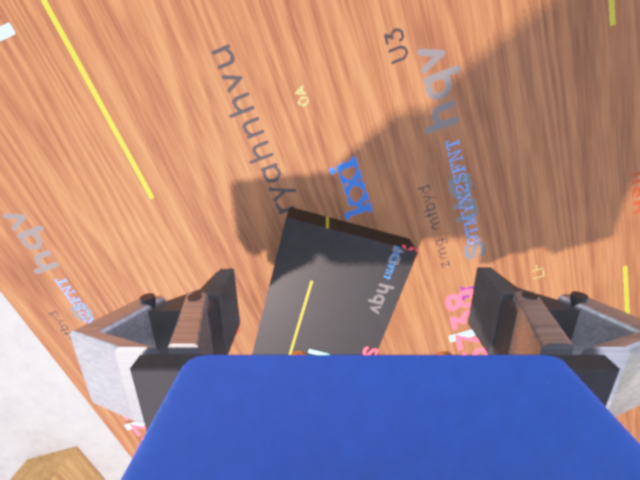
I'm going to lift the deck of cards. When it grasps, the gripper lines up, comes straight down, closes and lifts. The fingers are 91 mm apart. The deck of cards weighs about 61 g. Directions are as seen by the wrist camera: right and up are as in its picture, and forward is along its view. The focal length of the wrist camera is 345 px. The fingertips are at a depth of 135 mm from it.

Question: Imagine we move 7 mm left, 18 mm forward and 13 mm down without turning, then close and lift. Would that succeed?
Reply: No

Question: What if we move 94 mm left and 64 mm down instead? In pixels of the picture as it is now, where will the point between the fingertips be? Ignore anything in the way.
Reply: (113, 460)
